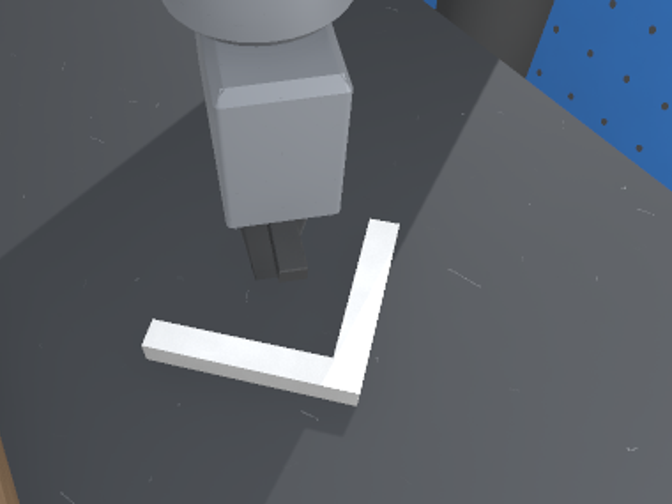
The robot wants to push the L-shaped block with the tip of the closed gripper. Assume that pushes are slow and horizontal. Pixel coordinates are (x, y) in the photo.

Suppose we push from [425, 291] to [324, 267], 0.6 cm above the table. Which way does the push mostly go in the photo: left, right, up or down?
left

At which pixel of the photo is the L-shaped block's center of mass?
[306, 330]

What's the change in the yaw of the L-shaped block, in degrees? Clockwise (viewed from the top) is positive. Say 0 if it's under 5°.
-28
